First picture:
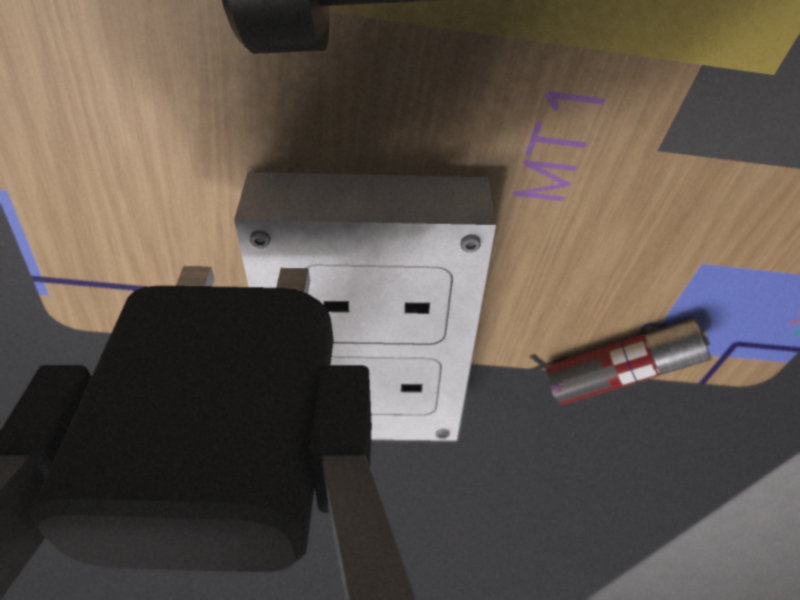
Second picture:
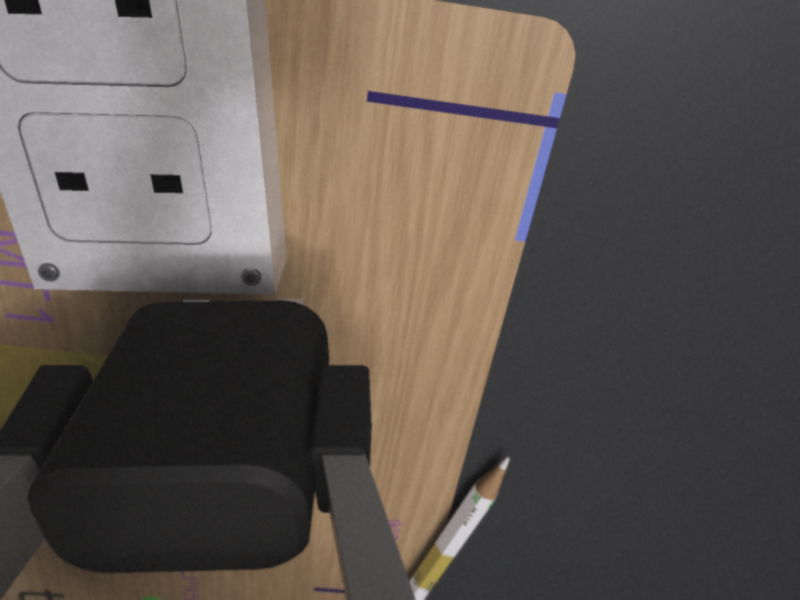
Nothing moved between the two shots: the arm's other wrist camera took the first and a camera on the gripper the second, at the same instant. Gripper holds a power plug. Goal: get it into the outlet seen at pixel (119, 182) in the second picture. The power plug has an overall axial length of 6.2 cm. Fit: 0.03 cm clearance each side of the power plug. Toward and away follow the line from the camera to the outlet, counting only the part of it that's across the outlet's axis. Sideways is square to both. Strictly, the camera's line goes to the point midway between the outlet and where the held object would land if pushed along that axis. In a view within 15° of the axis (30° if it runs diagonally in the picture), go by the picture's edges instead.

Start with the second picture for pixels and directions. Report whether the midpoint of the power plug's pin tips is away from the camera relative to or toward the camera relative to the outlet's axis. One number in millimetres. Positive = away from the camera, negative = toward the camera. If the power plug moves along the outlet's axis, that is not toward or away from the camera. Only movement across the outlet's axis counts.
3.7
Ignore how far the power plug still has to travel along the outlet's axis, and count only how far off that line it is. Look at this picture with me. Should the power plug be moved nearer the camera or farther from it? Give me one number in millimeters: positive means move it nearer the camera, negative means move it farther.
+3.7 mm
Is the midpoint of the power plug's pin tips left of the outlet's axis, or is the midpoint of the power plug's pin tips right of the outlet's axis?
right
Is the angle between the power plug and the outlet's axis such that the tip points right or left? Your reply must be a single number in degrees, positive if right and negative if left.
-1.4
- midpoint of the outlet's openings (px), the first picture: (376, 307)
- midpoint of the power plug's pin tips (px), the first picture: (247, 271)
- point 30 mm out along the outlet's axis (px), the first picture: (373, 400)
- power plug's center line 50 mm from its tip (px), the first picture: (191, 474)
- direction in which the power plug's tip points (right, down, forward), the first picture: [0.03, -0.73, 0.68]
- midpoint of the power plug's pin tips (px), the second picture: (245, 305)
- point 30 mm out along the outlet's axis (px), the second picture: (59, 242)
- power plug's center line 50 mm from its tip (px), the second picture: (191, 468)
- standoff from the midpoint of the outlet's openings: 12.6 mm
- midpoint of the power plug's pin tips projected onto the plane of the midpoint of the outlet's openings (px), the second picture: (255, 278)
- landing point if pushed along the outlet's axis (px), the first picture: (256, 235)
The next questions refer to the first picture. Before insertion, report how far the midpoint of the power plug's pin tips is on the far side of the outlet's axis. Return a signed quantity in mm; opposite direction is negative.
-20.4
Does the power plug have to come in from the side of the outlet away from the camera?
No
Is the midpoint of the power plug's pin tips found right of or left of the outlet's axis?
left
